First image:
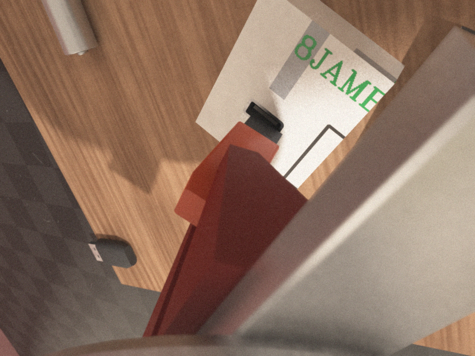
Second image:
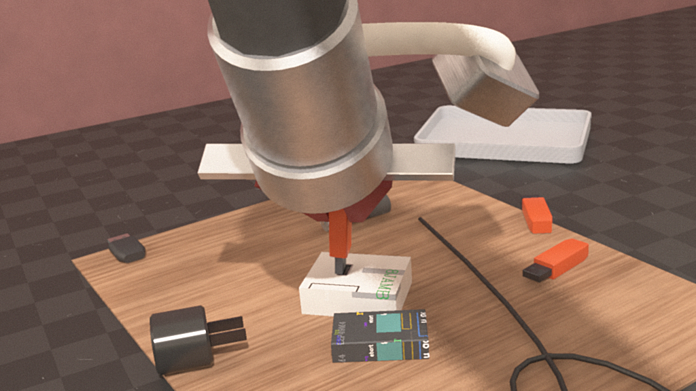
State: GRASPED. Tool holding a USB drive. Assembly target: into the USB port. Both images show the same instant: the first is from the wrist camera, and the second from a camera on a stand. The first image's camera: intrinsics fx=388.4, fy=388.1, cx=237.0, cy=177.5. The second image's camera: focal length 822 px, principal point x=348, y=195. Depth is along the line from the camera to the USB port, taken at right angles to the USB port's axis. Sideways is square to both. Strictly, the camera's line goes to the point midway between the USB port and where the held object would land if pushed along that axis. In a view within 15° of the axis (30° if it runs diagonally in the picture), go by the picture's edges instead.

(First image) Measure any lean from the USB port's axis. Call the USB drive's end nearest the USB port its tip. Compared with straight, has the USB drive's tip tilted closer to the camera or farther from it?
Farther from the camera.
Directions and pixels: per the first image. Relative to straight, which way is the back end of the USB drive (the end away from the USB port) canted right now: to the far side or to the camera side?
Camera side
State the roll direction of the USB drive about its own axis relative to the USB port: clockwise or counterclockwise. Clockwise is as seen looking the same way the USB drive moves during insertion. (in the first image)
counterclockwise
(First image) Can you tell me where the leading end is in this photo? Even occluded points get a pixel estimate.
x=264, y=129
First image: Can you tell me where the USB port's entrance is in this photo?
x=263, y=118
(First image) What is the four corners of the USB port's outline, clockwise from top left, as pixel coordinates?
x=251, y=100, x=281, y=124, x=274, y=135, x=245, y=111
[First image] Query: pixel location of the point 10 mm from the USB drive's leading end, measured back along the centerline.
x=254, y=142
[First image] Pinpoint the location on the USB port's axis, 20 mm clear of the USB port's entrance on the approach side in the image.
x=233, y=144
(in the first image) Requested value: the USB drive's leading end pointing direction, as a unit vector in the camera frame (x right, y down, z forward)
[0.35, -0.50, 0.79]
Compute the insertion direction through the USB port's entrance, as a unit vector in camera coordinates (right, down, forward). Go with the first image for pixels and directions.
[0.48, -0.49, 0.73]
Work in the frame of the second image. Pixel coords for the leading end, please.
x=340, y=268
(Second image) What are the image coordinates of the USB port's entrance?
x=345, y=269
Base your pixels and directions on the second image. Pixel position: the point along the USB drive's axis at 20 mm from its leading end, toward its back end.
x=340, y=239
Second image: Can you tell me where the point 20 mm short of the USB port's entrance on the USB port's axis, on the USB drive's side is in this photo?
x=342, y=238
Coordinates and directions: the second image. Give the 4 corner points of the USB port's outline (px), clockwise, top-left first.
x=343, y=264, x=352, y=264, x=346, y=275, x=337, y=274
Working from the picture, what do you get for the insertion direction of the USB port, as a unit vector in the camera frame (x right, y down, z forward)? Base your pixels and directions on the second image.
[0.07, 0.92, 0.39]
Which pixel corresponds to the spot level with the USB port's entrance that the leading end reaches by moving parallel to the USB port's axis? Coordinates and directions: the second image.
x=340, y=271
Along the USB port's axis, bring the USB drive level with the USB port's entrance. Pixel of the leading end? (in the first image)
x=266, y=126
